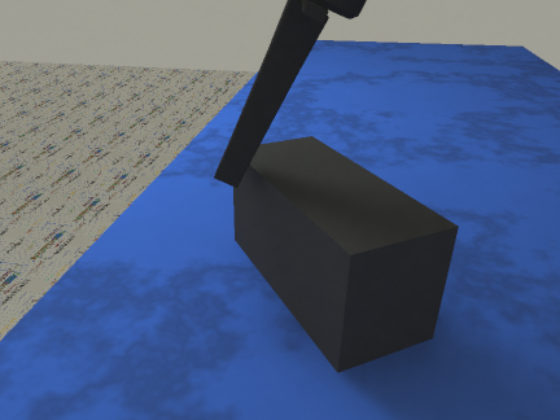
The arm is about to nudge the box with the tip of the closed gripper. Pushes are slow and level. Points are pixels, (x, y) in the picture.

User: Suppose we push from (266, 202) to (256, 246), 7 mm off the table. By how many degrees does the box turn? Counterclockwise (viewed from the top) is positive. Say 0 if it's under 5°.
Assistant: 7
